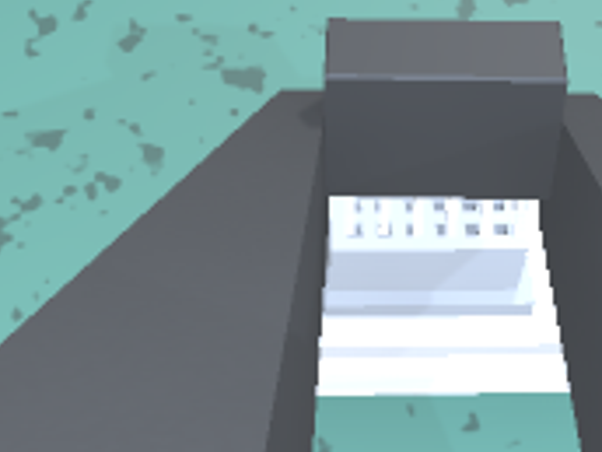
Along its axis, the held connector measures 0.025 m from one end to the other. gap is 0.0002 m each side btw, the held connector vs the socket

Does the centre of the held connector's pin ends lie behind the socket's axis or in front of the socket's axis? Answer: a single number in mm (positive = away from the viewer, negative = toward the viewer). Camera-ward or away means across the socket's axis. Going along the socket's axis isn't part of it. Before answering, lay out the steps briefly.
Leading end at (433, 218), socket at (427, 216)
Gap along the axis ≈ 15.1 mm
Pushed straight in, it lands at (419, 295)
Its miss has a component of 78.9 px toward the viewer
Scale that way ≈ 7.19 px/mm
Offset = 78.9 / 7.19 = 11.0 mm
=> -11.0

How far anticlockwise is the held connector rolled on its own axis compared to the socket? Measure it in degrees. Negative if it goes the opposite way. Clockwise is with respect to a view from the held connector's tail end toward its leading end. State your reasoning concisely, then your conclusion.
Across its leading end, its midline runs from (345, 217) to (522, 220)
Matched to the socket, that would run from (345, 222) to (521, 214)
So it's rolled about 4° clockwise
=> -4

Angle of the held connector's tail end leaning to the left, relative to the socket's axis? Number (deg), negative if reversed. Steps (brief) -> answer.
Leading end at (433, 218)
20 mm back along its center line: (442, 85)
If it were straight, that would be at (457, 95)
The difference has a component of 16.7 px to the left
At about 10.63 px/mm, that's 16.7 / 10.63 = 1.6 mm
Its tail end leans asin(1.6 / 20) = 5° that way, so its leading end points to the right
=> 5

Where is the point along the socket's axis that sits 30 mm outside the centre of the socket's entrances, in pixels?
(458, 47)
